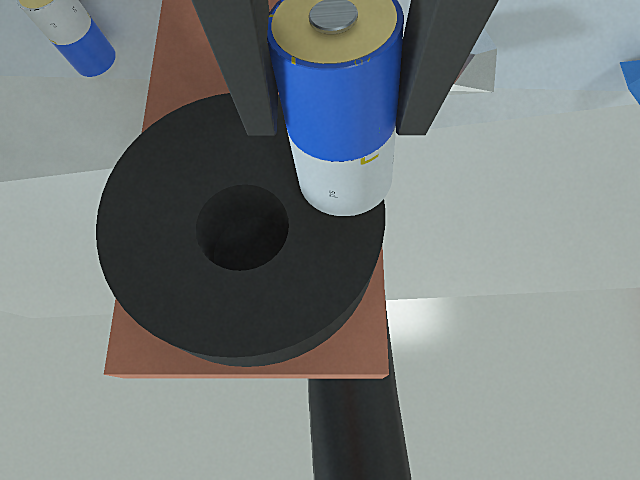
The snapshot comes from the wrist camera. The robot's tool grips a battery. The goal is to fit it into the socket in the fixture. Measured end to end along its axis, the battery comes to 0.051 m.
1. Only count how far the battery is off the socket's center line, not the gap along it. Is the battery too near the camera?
No

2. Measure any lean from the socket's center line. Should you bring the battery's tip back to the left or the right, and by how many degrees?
The left, 4°

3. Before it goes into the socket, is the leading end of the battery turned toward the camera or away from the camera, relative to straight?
toward

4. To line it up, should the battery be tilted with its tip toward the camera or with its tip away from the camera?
Tilt it 8° with its tip away from the camera.
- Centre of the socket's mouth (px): x=242, y=226
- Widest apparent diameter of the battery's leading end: 93 px
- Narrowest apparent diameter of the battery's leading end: 75 px
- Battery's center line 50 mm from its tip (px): x=333, y=19
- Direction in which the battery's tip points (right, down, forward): [0.09, 0.47, 0.88]
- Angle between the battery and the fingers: 9°
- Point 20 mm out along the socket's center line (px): x=229, y=195
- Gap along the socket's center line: 8.7 mm
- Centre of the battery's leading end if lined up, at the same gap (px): x=237, y=213
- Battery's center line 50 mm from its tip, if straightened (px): x=359, y=44
